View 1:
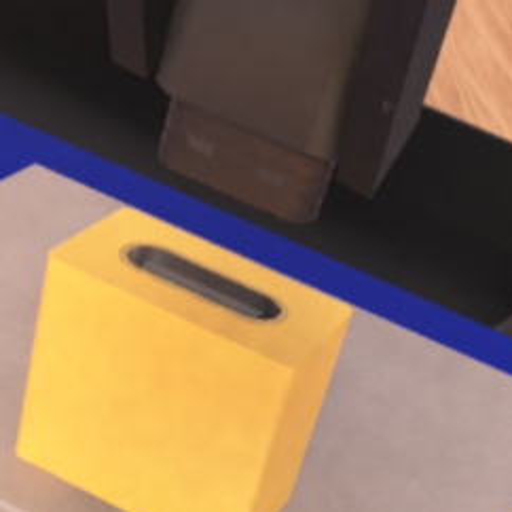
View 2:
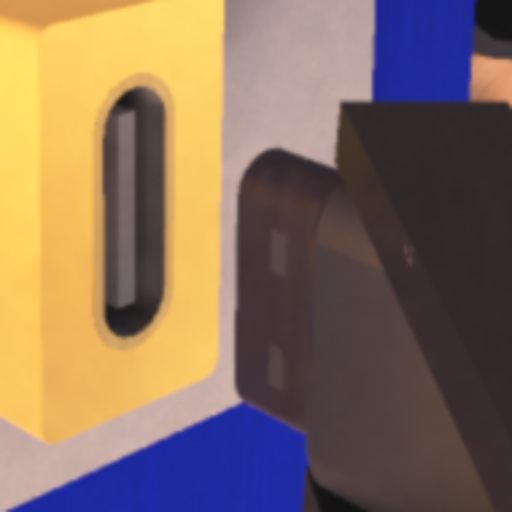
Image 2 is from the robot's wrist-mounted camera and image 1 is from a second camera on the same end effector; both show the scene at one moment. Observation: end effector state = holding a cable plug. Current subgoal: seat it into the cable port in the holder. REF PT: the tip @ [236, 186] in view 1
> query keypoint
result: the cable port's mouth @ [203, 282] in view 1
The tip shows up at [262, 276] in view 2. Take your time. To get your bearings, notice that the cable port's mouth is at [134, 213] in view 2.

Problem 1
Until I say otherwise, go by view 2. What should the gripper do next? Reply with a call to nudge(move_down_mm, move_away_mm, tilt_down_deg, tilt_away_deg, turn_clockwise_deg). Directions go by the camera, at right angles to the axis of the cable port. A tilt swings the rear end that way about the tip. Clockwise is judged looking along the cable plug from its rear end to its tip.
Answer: nudge(-0.8, -0.4, -2, -1, 3)

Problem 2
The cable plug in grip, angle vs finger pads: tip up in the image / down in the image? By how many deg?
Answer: Down, 5°
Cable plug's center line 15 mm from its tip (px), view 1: [277, 48]
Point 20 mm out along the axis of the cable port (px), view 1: [246, 109]
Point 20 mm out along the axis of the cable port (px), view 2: [362, 301]
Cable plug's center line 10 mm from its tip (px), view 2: [385, 332]
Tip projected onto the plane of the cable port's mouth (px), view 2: [134, 226]
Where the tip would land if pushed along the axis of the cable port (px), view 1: [210, 285]
